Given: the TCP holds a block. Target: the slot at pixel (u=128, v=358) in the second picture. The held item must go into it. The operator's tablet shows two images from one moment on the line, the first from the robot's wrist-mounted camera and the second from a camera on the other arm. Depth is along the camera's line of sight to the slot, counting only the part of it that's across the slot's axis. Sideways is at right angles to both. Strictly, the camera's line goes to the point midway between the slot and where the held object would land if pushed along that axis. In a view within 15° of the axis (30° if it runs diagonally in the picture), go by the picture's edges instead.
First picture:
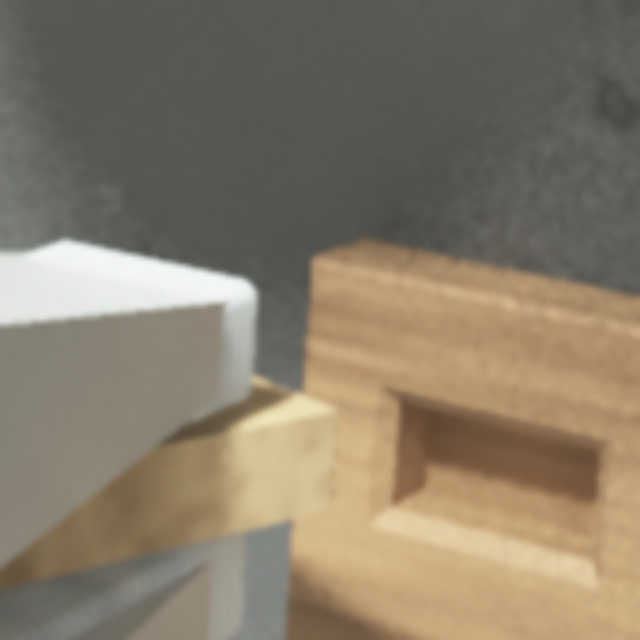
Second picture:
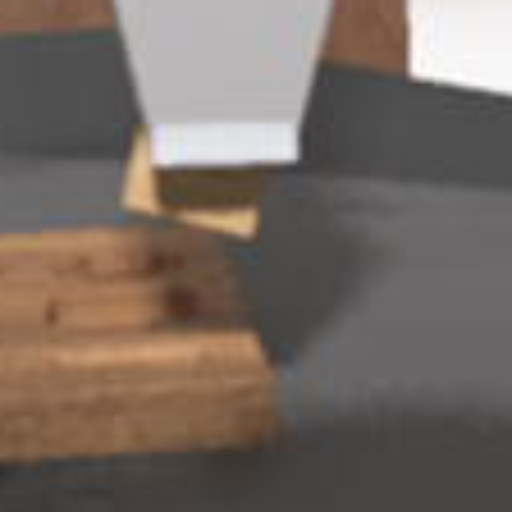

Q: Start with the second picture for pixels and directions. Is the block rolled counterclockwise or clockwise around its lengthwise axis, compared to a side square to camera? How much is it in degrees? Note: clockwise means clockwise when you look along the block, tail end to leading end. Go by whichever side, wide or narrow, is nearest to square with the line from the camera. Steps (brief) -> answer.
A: Across its leading end, its midline runs from (127, 207) to (240, 234)
Square to the camera, that would run from (127, 206) to (240, 236)
So it's rolled about 7° counterclockwise
Answer: 7 deg counterclockwise
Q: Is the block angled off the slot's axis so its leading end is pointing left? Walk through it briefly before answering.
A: Leading end at (183, 221)
10 mm back along its center line: (201, 152)
If it were straight, that would be at (180, 150)
The difference has a component of 21.2 px right
At about 7.21 px/mm, that's 21.2 / 7.21 = 2.9 mm
Its tail end leans asin(2.9 / 10) = 17° that way, so its leading end points left
Answer: yes
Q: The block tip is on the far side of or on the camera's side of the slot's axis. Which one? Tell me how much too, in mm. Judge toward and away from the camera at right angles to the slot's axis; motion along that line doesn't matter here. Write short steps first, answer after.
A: The second picture: leading end at (183, 221), slot at (128, 358)
The first picture: leading end at (269, 427), slot at (485, 484)
Let g be the gap along the axis, d the offset away from the second picture's camera, and s the offset to the right in the second picture
s ≈ 8.8 mm
In the second picture it looks 18.6 mm out along the axis: 0.97 g + 0.24 d = 18.6
In the first picture it looks -12.1 mm across the axis (down is positive): 0.77 d - 0.64 s = -12.1
Solving: g = 21.3 mm, d = -8.4 mm
Answer: 8.4 mm to the camera's side
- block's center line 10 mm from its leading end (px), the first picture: (165, 448)
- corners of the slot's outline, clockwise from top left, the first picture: (390, 404), (593, 454), (584, 567), (382, 512)
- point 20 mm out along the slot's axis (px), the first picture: (361, 557)
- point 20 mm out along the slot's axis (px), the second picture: (121, 223)
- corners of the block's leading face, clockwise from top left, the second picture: (126, 203), (238, 230), (242, 239), (127, 211)
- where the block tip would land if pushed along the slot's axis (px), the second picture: (190, 370)
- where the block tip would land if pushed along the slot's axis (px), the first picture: (408, 363)
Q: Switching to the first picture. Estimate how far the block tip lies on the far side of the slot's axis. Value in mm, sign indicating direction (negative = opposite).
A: +2.0
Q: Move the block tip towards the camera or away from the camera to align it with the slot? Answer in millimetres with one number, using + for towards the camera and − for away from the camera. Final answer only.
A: +2.0
